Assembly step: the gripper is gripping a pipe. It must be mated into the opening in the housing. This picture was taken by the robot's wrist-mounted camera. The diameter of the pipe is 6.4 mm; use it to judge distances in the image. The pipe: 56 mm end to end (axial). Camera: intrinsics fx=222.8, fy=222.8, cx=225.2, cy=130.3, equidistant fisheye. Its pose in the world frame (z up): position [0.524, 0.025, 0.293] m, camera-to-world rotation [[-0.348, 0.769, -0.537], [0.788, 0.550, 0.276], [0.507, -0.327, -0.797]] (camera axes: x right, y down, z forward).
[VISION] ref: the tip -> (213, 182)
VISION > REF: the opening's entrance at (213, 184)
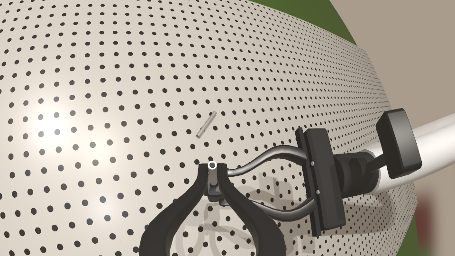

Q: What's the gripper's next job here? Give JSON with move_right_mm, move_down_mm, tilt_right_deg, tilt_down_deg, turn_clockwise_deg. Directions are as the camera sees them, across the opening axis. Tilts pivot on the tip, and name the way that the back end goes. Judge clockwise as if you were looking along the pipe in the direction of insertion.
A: {"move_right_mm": 0.0, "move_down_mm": 0.2, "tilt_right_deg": 0, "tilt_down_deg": 1, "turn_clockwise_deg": 0}
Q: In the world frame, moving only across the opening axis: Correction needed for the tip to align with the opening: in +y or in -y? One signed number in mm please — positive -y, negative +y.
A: 0
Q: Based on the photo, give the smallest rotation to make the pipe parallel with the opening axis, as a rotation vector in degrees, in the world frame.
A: [0, 0, 0]
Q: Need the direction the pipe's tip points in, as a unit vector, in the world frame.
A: [-0.14, 0.46, -0.88]
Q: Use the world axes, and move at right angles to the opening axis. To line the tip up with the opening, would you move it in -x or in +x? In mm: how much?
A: 0 mm
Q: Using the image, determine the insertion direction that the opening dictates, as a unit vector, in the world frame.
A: [-0.15, 0.46, -0.88]
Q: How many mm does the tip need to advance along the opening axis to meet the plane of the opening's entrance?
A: Hard to tell when looking along the axis: probably 0 to 18 mm. A look from the side would settle it.
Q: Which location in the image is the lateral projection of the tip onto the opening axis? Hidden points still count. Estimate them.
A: (213, 182)
